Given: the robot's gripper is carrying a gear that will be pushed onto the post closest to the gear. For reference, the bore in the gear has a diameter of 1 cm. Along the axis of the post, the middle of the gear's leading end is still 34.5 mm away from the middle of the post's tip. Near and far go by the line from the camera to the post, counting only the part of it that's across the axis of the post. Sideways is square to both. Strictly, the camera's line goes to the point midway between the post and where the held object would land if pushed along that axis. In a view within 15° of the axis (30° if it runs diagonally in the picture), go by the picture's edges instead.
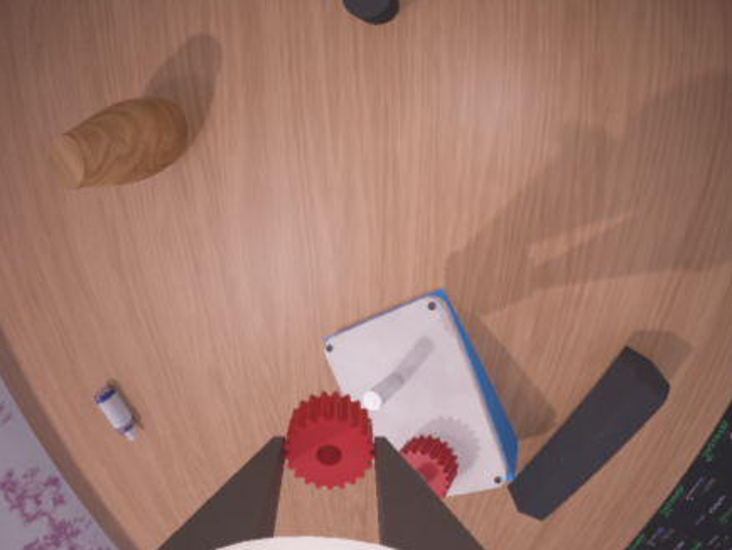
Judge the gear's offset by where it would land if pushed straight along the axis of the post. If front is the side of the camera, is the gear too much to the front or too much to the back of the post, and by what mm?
Too much to the back, 2.0 mm.
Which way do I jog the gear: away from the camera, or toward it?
toward
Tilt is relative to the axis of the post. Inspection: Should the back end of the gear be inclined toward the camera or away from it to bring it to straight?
The back end should be inclined 16° away from the camera.
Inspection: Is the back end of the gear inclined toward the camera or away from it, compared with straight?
The back end is inclined 16° toward the camera.
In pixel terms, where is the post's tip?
(372, 401)
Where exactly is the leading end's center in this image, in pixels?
(330, 427)
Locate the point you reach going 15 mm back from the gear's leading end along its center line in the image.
(329, 447)
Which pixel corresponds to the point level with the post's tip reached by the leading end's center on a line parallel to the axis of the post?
(365, 398)
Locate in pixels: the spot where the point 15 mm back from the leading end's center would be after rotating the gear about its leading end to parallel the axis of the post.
(312, 442)
